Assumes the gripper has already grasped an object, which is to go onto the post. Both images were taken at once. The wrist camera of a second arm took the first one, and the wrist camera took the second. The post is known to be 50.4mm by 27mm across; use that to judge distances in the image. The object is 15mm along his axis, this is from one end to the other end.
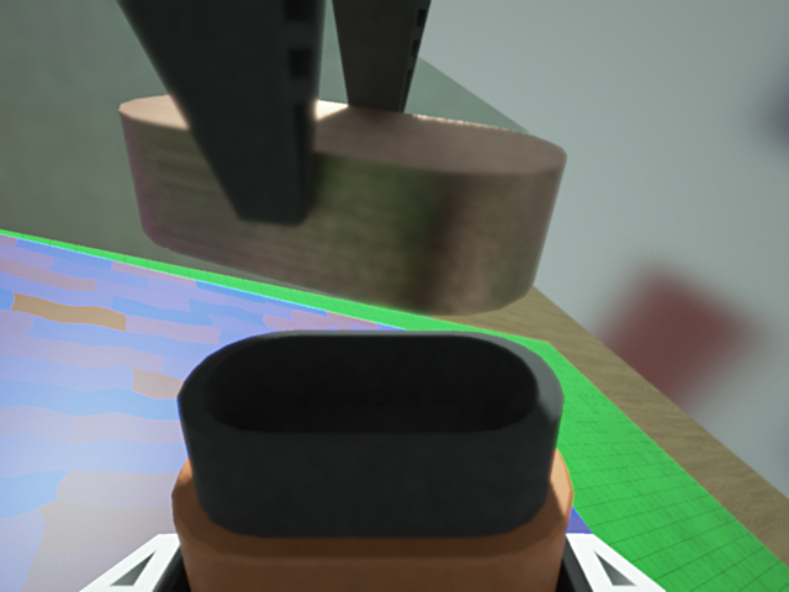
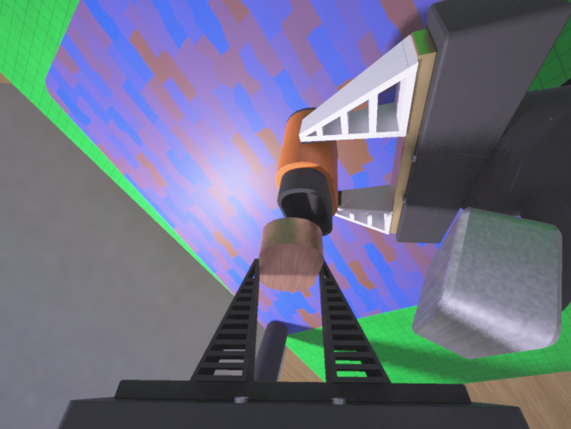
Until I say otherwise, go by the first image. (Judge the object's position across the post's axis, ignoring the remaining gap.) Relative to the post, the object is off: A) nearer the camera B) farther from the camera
B
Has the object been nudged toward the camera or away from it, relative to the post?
Away from it
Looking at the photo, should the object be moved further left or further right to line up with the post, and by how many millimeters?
Further right, 4 mm
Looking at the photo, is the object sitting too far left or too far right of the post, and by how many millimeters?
Too far left, 4 mm
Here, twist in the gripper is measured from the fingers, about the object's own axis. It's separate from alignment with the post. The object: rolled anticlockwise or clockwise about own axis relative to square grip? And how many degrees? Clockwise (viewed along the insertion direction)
5.1 degrees clockwise
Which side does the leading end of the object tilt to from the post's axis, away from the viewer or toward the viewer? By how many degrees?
6.9 degrees away
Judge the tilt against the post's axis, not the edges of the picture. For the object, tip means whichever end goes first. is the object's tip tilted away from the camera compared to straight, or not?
yes
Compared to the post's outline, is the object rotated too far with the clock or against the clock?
with
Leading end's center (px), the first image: (337, 235)
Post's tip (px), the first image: (372, 375)
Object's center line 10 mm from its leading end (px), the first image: (339, 163)
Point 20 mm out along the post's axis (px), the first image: (369, 232)
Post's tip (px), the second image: (306, 216)
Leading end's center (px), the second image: (289, 247)
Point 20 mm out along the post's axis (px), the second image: (303, 247)
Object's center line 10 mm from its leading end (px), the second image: (289, 263)
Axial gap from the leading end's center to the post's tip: 1.7 cm
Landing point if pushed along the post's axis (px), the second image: (293, 222)
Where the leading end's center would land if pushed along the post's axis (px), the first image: (343, 341)
